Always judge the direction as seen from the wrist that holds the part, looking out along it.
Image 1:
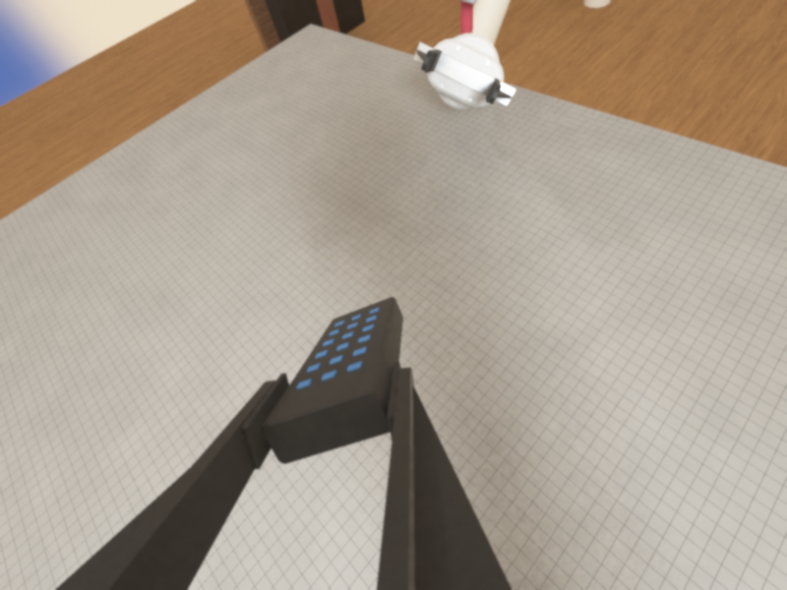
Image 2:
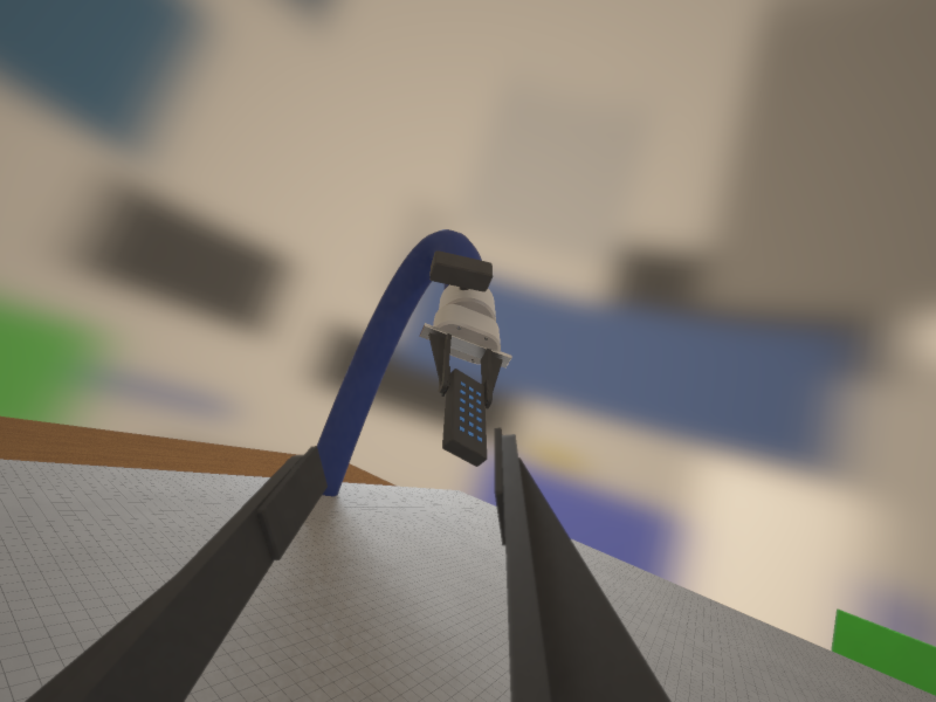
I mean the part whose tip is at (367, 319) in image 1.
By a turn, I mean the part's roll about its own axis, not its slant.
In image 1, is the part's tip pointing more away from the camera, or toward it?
Away
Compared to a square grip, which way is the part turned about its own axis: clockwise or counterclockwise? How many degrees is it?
14.1 degrees counterclockwise
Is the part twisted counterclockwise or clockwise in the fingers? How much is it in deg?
14.1 degrees counterclockwise
